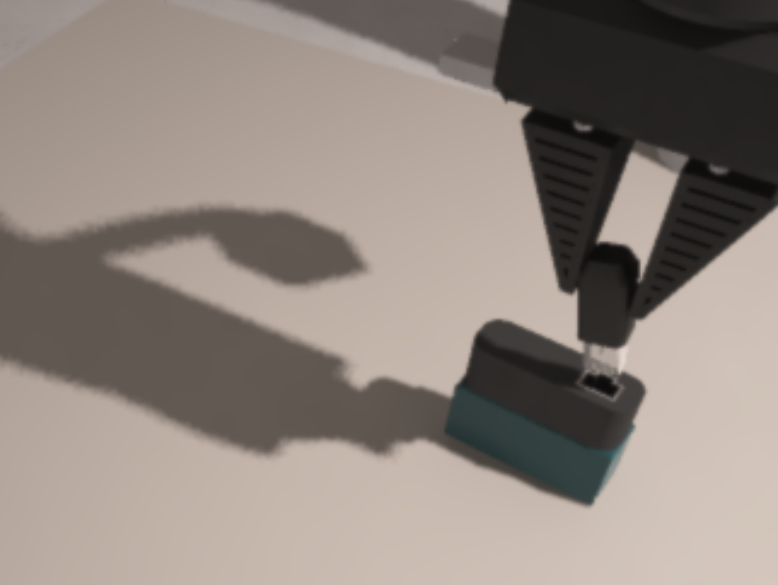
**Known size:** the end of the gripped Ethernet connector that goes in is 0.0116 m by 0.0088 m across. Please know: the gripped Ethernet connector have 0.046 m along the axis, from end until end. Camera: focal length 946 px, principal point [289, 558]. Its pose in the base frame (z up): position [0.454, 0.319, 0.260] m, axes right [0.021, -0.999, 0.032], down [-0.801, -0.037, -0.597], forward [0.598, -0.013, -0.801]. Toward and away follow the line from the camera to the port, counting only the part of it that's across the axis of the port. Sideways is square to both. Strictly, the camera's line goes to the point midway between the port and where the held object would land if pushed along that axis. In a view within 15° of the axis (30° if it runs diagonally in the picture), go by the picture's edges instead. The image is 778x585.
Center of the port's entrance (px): [600, 385]
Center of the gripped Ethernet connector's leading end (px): [604, 365]
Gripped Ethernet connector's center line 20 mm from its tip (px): [606, 319]
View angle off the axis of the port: 50 degrees
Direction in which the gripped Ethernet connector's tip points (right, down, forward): [0.23, 0.54, 0.81]
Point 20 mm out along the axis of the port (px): [618, 338]
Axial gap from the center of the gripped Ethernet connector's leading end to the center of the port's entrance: 9 mm
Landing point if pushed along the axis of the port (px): [596, 386]

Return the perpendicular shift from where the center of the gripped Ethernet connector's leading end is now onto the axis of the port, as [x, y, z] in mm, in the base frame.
[0.5, -1.4, 0.0]

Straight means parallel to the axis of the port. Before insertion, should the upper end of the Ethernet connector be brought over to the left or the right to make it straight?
right

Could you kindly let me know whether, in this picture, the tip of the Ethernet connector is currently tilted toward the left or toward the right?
The tip is tilted toward the right.

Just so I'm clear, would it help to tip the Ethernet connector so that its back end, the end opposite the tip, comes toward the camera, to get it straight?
No

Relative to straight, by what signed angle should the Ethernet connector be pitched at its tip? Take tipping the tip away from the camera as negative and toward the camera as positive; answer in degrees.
+9°

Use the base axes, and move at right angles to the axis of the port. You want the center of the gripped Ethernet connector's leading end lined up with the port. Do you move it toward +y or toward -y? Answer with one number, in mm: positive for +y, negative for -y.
-1

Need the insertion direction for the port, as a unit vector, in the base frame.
[0.00, 0.00, -1.00]

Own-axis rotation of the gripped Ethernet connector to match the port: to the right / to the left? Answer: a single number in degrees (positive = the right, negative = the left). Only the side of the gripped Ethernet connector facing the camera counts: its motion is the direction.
-4

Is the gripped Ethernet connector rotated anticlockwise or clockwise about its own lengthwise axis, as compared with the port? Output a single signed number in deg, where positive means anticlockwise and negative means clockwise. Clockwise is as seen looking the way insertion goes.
4

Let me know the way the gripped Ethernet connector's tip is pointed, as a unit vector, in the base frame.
[0.06, -0.26, -0.96]

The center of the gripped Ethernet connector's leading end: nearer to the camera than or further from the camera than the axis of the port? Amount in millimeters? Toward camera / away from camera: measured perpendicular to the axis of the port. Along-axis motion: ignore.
Nearer, 1 mm
